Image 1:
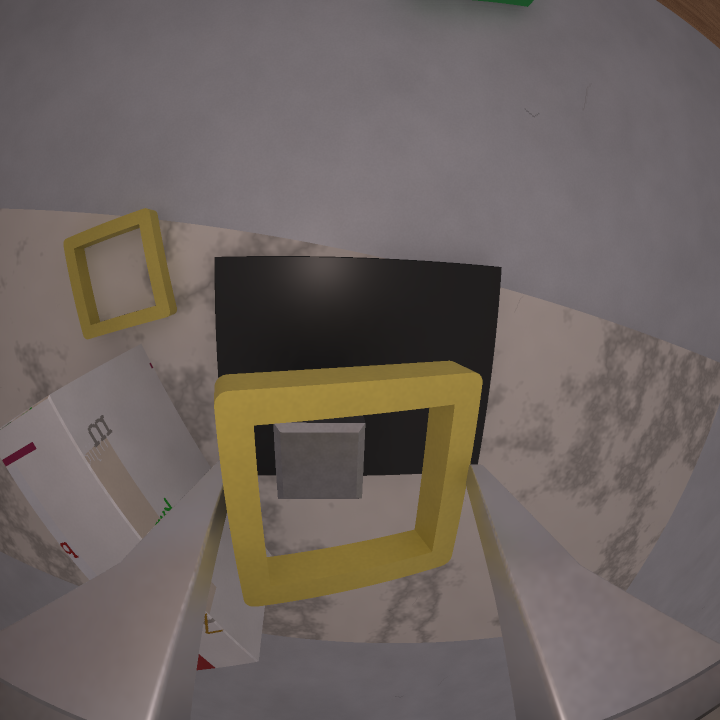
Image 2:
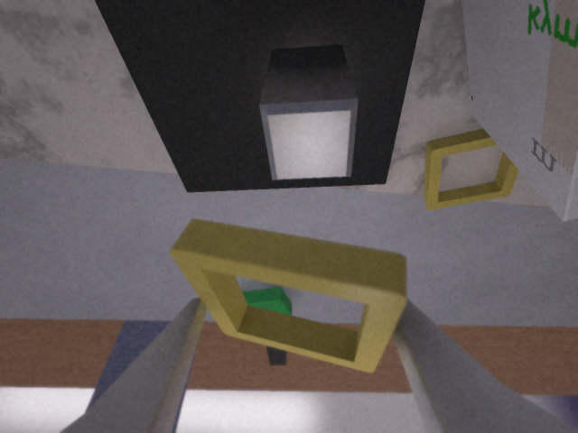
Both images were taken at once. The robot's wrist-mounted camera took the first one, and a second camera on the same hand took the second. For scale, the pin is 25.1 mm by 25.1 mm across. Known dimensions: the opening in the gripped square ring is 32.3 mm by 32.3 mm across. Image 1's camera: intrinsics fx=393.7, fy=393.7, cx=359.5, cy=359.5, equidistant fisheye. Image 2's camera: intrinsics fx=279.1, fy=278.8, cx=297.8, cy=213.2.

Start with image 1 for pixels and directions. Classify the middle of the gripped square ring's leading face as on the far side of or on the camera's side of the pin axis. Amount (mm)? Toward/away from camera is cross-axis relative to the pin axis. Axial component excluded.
camera's side, 16.8 mm
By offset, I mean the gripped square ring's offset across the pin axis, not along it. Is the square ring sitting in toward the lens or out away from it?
in
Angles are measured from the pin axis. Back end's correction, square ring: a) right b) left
b
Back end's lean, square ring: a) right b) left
a
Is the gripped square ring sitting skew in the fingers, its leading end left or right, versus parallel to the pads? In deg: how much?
left, 17.7°
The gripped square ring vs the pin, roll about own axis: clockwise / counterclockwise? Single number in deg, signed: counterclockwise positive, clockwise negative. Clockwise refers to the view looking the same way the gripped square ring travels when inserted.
0.0
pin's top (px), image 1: (319, 466)
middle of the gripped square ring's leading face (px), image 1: (344, 479)
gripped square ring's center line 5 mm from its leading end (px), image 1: (353, 494)
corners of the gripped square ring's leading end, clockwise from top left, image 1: (213, 374), (458, 359), (432, 541), (240, 578)
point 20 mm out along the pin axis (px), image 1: (319, 508)
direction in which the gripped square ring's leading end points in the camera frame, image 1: [-0.34, -0.25, 0.91]
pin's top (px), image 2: (310, 148)
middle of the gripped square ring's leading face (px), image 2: (296, 289)
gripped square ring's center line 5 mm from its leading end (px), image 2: (290, 308)
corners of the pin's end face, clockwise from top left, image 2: (267, 115), (350, 110), (345, 176), (277, 179)
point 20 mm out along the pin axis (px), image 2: (311, 197)
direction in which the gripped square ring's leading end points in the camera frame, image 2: [0.26, -0.71, 0.65]
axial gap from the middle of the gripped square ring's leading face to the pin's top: 34.2 mm
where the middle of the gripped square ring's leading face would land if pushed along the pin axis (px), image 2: (297, 193)
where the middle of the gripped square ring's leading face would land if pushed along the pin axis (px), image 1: (336, 410)
